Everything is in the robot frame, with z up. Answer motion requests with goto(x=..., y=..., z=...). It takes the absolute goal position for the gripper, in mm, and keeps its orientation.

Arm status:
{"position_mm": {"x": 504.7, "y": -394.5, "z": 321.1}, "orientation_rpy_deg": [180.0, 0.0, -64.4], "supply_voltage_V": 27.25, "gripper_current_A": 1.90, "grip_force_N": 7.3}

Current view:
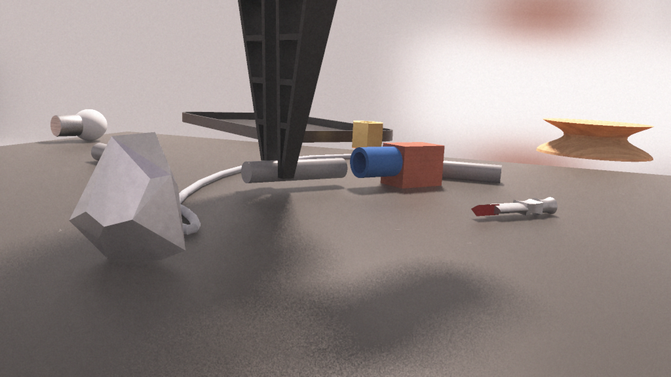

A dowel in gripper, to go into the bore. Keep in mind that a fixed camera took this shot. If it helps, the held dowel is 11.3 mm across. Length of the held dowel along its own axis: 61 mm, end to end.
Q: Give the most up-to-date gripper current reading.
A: 1.90 A

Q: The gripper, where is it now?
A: {"x": 504.7, "y": -394.5, "z": 321.1}

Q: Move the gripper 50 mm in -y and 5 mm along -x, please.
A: goto(x=499.7, y=-444.5, z=321.1)
